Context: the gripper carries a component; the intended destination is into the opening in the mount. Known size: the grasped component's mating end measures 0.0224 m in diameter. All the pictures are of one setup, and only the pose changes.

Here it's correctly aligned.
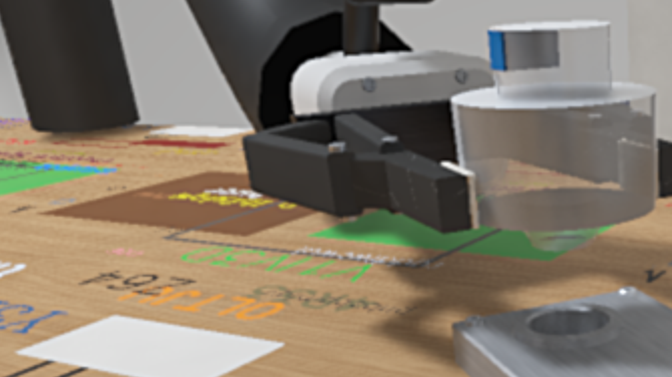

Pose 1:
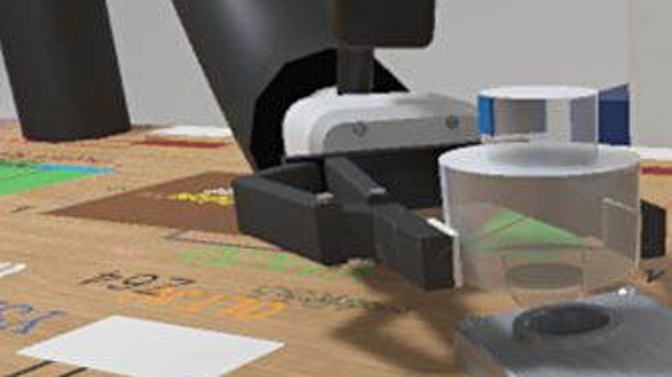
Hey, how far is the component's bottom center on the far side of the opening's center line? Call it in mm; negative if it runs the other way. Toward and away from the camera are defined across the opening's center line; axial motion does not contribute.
-3
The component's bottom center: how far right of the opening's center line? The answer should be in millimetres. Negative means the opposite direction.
-6
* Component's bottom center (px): (544, 300)
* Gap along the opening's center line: 7 mm

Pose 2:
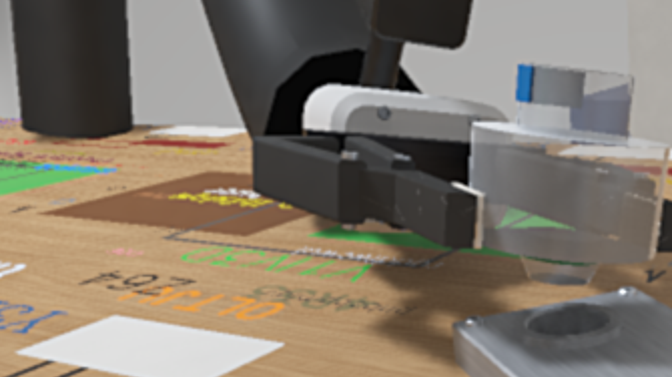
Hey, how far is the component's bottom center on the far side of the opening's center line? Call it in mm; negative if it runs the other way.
-1
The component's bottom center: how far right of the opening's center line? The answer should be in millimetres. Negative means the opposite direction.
-2
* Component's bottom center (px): (558, 279)
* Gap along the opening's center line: 12 mm

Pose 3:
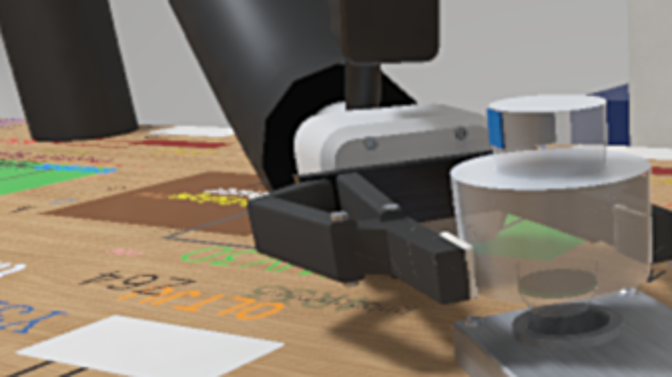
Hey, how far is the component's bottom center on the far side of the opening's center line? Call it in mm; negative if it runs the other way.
-1
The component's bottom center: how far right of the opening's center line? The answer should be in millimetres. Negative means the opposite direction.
-2
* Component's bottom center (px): (559, 307)
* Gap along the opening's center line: 4 mm

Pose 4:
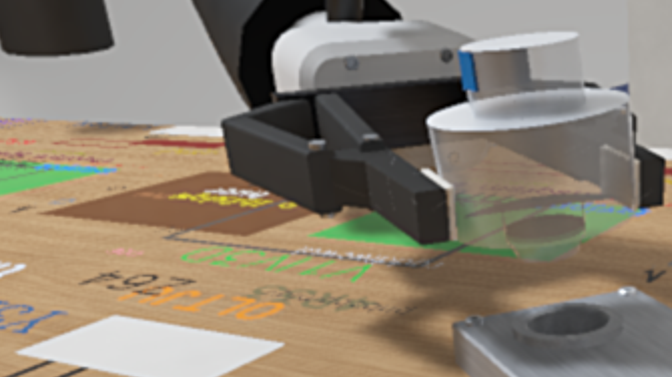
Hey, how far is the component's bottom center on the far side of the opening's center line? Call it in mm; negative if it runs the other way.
2
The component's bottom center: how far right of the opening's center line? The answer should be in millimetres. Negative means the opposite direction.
-4
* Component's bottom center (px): (548, 253)
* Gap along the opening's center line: 19 mm
